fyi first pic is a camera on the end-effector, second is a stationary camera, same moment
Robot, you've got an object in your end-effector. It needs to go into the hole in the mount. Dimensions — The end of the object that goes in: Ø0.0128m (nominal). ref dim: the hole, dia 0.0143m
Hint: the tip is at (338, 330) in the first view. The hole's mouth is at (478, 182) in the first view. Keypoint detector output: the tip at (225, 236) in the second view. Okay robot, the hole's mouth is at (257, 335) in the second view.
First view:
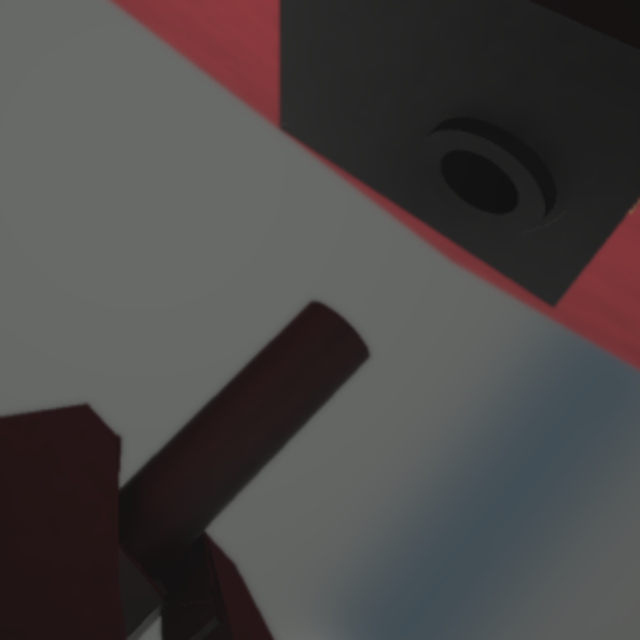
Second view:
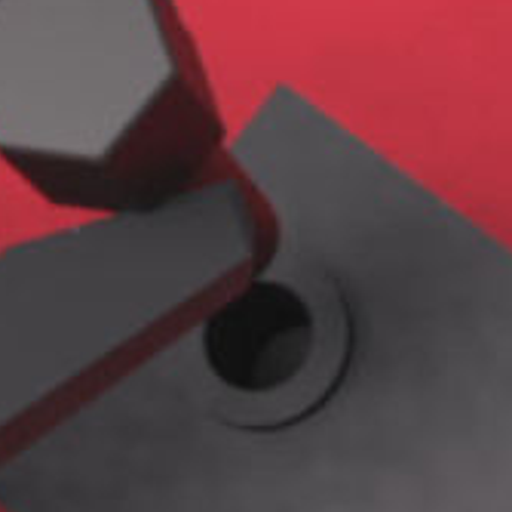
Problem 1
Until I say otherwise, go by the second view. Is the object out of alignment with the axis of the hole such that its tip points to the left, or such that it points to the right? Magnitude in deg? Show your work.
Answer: Tip at (225, 236)
50 mm back along its center line: (115, 112)
If it were straight, that would be at (92, 108)
The difference has a component of 23.1 px to the right
At about 9.66 px/mm, that's 23.1 / 9.66 = 2.4 mm
Its back end leans asin(2.4 / 50) = 3° that way, so its tip points to the left
So: left, 3 degrees
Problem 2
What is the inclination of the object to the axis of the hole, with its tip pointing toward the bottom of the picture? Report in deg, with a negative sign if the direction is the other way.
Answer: -1
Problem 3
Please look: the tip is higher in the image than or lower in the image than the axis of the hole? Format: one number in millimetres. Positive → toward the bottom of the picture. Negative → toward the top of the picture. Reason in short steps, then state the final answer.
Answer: Tip at (225, 236), hole at (257, 335)
Gap along the axis ≈ 34.6 mm
Pushed straight in, it lands at (298, 306)
Its miss has a component of 26.0 px toward the top of the picture
Scale that way ≈ 7.85 px/mm
Offset = 26.0 / 7.85 = 3.3 mm
So: -3.3
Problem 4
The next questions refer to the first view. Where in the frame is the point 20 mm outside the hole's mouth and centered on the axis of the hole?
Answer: (407, 260)
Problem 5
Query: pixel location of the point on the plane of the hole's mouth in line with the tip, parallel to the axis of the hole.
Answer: (461, 194)
